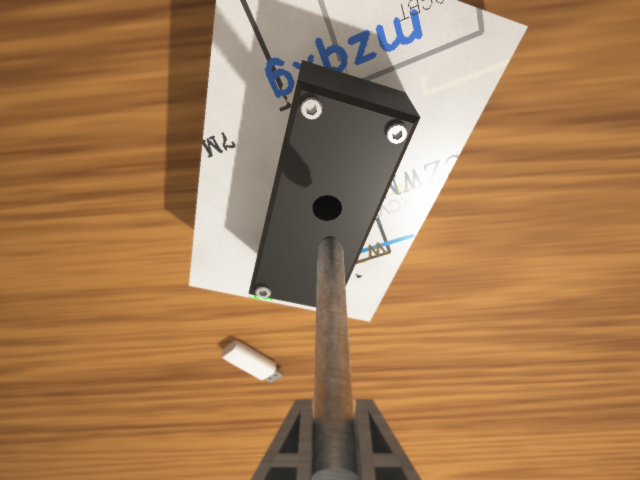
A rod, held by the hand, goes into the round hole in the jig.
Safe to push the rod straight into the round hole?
Not yet. Shift the rod 1.1 mm closer to the camera. Then slide it straight in.
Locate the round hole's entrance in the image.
(327, 208)
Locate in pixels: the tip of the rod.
(330, 241)
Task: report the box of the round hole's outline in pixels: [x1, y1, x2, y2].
[312, 195, 342, 220]
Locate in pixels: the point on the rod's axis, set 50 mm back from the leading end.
(333, 397)
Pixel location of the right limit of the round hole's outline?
(342, 208)
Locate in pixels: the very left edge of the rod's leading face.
(323, 241)
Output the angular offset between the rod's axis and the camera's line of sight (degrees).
37°
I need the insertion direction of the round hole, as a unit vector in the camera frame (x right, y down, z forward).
[0.00, -0.61, 0.79]
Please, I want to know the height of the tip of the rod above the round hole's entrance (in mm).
17.0 mm
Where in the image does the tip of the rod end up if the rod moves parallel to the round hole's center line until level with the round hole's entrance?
(329, 211)
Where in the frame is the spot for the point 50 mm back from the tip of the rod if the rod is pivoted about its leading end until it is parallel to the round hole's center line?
(333, 397)
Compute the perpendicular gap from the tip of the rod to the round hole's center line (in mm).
1.4 mm
